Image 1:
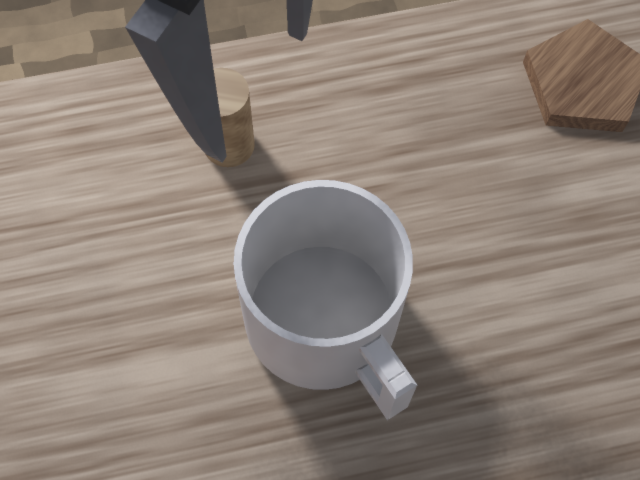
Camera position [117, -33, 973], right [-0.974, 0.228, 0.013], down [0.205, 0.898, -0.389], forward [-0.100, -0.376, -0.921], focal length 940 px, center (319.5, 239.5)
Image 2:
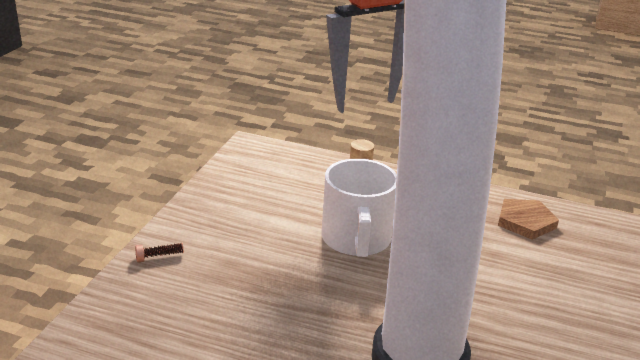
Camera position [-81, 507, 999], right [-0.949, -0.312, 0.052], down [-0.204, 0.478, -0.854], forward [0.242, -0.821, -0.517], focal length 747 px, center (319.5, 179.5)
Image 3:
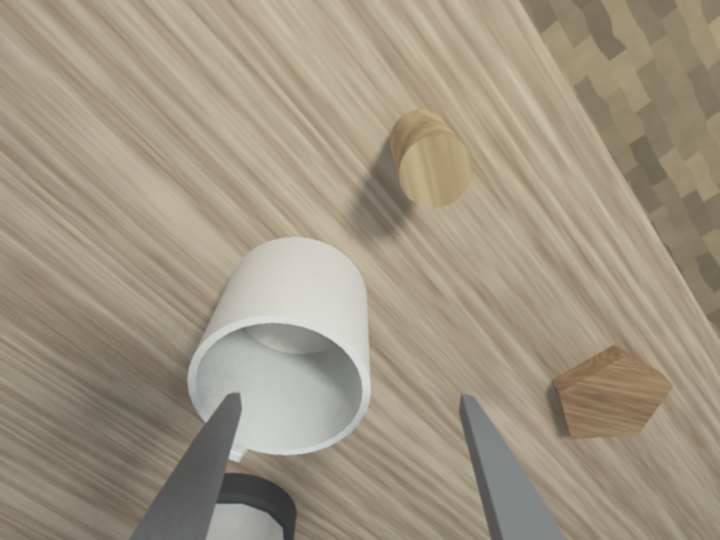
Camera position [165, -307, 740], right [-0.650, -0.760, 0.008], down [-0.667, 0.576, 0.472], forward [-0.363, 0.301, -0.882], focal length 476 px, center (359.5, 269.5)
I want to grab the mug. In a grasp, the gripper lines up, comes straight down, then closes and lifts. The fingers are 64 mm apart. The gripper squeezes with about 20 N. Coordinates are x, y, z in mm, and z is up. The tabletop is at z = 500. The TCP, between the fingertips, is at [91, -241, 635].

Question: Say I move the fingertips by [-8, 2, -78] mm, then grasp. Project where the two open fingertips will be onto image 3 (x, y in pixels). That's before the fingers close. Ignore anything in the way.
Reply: [289, 286] and [433, 288]

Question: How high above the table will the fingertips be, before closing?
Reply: 57 mm

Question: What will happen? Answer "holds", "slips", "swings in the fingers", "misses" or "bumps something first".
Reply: bumps something first
